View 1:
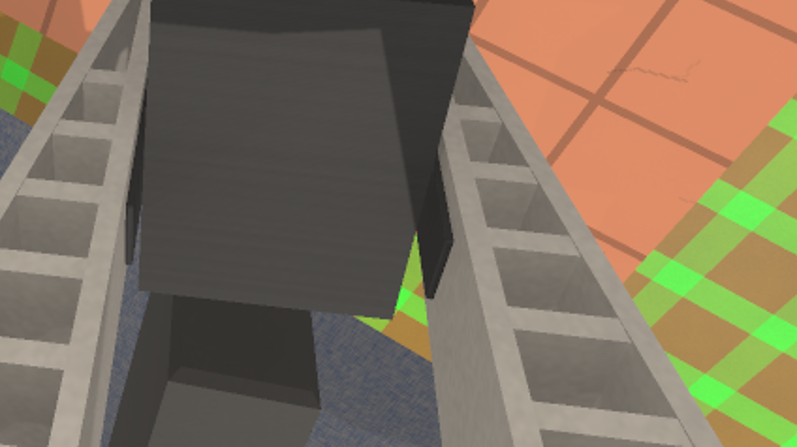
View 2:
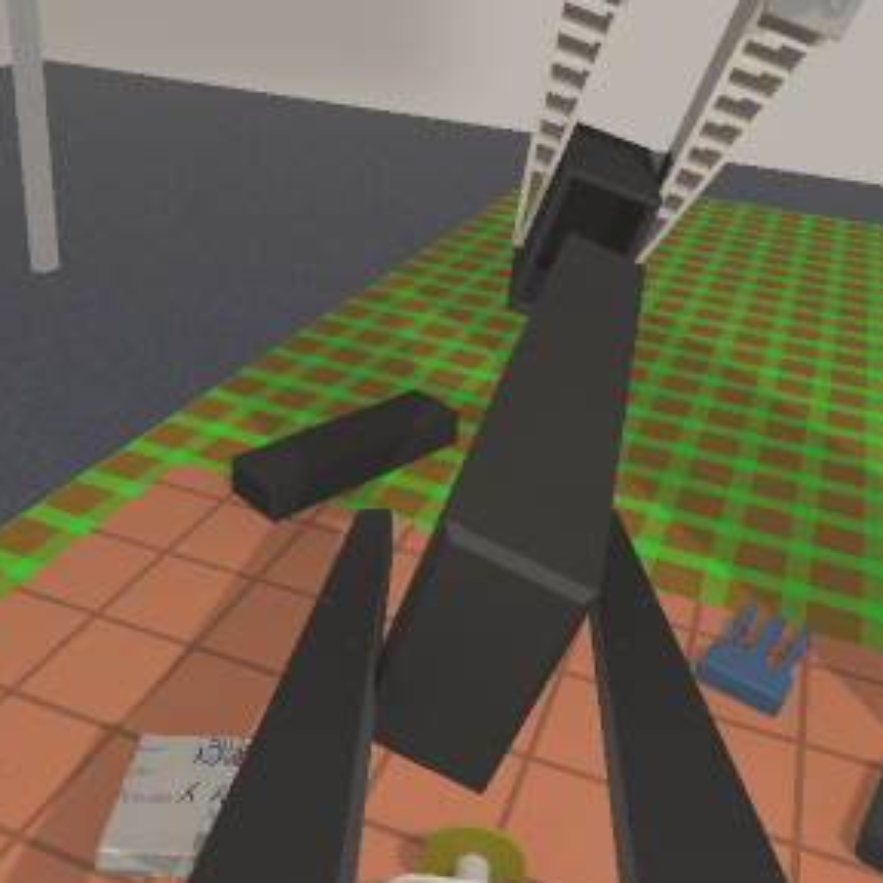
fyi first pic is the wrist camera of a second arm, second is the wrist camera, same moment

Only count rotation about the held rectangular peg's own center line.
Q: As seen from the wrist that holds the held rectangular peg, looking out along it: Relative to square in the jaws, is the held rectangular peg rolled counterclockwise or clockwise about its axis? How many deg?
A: 23 deg clockwise
